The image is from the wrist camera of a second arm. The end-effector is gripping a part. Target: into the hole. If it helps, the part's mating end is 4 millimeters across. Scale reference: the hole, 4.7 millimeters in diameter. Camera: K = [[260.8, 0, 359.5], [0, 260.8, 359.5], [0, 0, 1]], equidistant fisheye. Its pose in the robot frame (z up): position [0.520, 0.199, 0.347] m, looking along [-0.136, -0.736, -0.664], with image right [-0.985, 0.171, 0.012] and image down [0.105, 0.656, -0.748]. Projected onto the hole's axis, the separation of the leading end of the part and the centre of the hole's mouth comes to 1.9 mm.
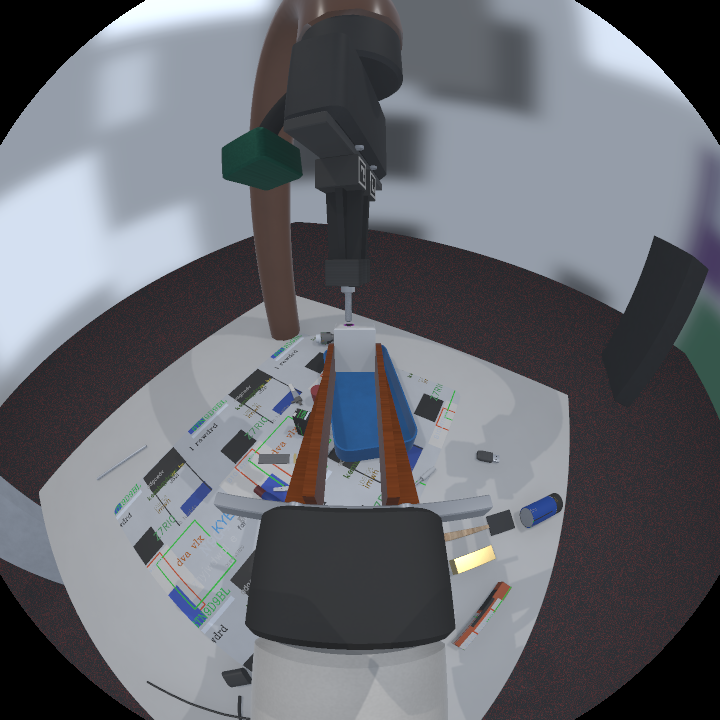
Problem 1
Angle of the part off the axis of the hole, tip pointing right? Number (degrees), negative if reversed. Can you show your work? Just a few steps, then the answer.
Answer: Tip at (348, 321)
20 mm back along its center line: (348, 288)
If it were straight, that would be at (348, 288)
The difference has a component of 0.1 px left
At about 1.72 px/mm, that's 0.1 / 1.72 = 0.1 mm
Its rear end leans asin(0.1 / 20) = 0° that way
So: 0
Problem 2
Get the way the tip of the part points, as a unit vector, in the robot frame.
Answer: [0.04, 0.32, -0.95]
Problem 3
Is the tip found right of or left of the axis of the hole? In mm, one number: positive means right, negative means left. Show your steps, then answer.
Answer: Tip at (348, 321), hole at (349, 324)
Gap along the axis ≈ 1.9 mm
Pushed straight in, it lands at (348, 324)
Its miss has a component of 0.6 px left
Scale that way ≈ 1.67 px/mm
Offset = 0.6 / 1.67 = 0.4 mm
So: -0.4
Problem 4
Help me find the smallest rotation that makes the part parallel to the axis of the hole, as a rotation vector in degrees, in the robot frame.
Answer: [0, 0, 0]
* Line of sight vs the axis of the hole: 75°
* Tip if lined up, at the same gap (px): (349, 321)
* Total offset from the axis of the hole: 1.5 mm
